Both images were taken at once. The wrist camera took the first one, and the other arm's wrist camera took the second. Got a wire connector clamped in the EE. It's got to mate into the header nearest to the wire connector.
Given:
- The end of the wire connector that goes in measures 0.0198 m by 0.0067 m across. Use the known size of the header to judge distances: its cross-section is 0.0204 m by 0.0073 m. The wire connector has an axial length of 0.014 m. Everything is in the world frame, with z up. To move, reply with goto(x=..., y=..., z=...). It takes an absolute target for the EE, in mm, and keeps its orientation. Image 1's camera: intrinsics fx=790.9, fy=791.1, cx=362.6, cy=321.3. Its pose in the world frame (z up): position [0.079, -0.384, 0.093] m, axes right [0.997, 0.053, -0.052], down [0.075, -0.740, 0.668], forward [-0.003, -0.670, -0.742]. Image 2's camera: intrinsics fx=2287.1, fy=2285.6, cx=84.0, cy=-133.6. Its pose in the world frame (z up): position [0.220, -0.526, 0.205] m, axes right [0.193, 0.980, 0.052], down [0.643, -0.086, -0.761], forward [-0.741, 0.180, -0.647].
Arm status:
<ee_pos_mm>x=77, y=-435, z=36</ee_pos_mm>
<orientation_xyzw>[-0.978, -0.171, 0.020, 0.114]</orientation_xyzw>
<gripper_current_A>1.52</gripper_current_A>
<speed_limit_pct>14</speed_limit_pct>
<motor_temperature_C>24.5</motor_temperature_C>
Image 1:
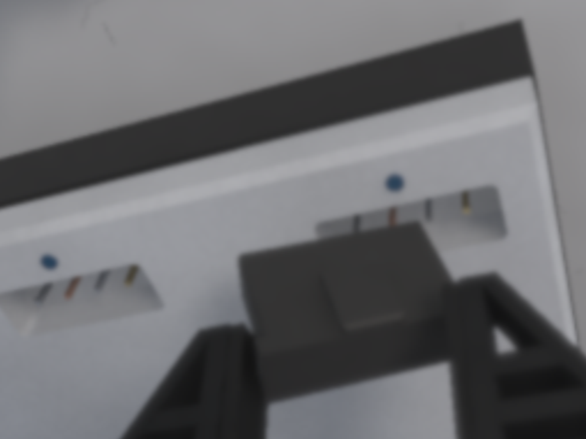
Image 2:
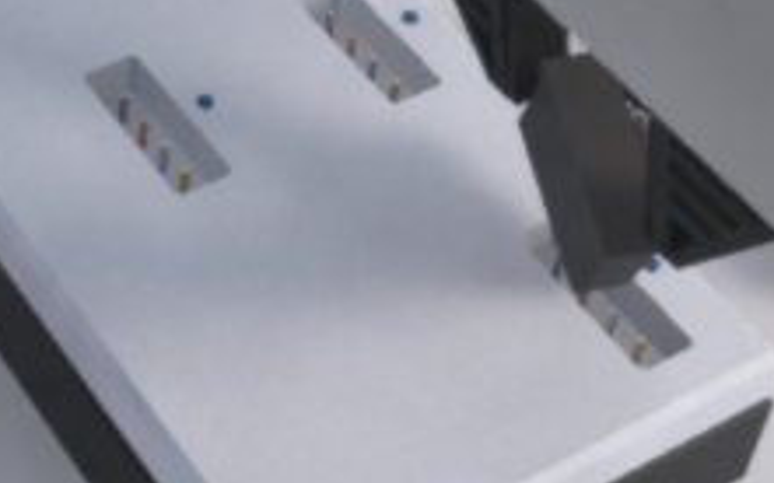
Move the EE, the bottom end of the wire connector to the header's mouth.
goto(x=85, y=-434, z=31)
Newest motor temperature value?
24.5 C
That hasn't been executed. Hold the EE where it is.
goto(x=77, y=-435, z=36)
